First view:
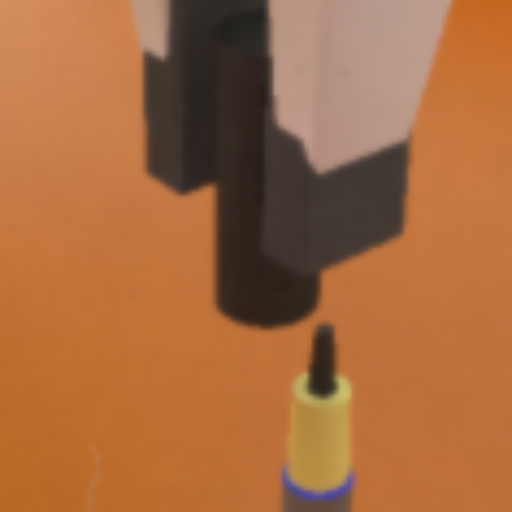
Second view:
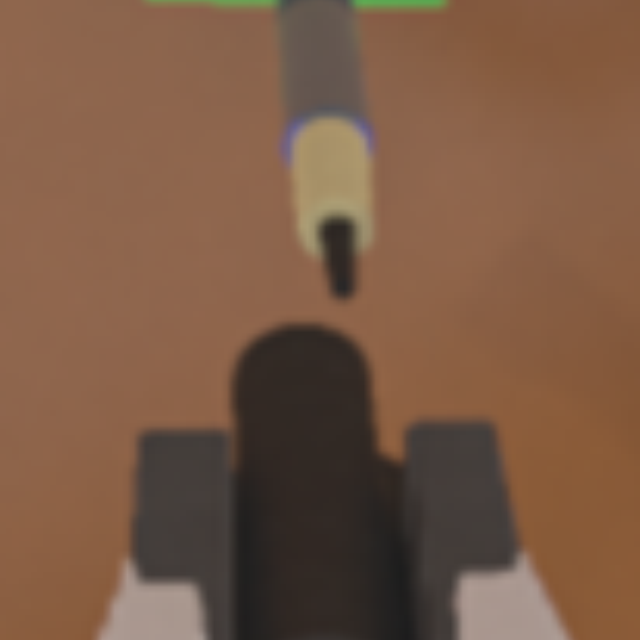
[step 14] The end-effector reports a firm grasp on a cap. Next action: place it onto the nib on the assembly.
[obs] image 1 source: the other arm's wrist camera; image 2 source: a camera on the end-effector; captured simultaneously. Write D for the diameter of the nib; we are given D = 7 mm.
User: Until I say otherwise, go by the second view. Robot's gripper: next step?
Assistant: Move the cap 3.8 mm right and 4.9 mm toward the camera. Then push it straight on.
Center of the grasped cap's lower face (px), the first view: [266, 300]
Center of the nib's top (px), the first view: [324, 329]
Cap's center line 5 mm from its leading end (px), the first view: [267, 259]
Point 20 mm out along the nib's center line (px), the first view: [332, 163]
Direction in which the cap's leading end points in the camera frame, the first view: [-0.04, 0.85, 0.52]
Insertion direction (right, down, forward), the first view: [-0.04, 0.85, 0.52]
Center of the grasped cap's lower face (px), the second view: [301, 376]
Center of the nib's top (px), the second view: [342, 289]
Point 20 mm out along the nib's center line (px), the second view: [360, 472]
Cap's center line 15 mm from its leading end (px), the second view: [309, 519]
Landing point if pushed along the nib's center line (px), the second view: [299, 343]
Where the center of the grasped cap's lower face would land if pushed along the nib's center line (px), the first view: [266, 331]
